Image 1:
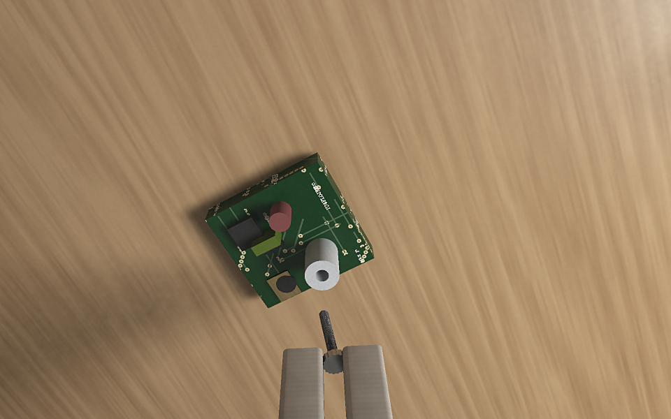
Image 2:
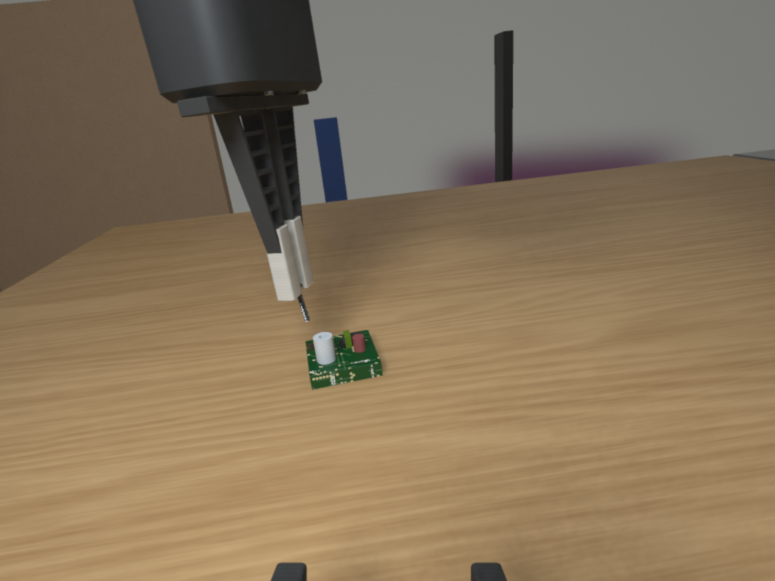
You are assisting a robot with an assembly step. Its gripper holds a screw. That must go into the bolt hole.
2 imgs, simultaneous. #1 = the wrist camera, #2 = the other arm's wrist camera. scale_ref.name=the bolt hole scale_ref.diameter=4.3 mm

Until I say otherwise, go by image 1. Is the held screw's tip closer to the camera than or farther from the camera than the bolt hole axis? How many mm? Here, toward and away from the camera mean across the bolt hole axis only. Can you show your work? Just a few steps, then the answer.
Image 1: tip at (323, 313), bolt hole at (322, 275)
Image 2: tip at (307, 320), bolt hole at (322, 336)
Let g be the gap along the axis, d the offset away from image 1's camera, and s the offset to the right in image 1
s ≈ 0.2 mm
In image 1 it looks 11.5 mm out along the axis: 0.53 g + 0.85 d = 11.5
In image 2 it looks 10.3 mm out along the axis: 0.89 g + 0.21 d - 0.4 s = 10.3
Solving: g = 9.9 mm, d = 7.3 mm
=> 7.3 mm farther

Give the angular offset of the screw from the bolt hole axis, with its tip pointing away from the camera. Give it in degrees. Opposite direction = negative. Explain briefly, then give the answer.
Tip at (323, 313)
20 mm back along its center line: (334, 359)
If it were straight, that would be at (324, 356)
The difference has a component of 3.8 px farther from the camera
At about 2.89 px/mm, that's 3.8 / 2.89 = 1.3 mm
Its rear end leans asin(1.3 / 20) = 4° that way, so its tip points closer to the camera
=> -4
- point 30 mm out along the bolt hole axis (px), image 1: (323, 334)
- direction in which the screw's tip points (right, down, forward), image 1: [-0.16, -0.49, 0.86]
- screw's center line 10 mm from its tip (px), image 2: (302, 305)
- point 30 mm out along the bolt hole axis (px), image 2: (314, 287)
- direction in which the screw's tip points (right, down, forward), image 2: [0.19, 0.86, 0.48]
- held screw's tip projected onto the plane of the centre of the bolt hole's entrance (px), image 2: (310, 336)
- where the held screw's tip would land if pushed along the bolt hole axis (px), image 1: (323, 295)
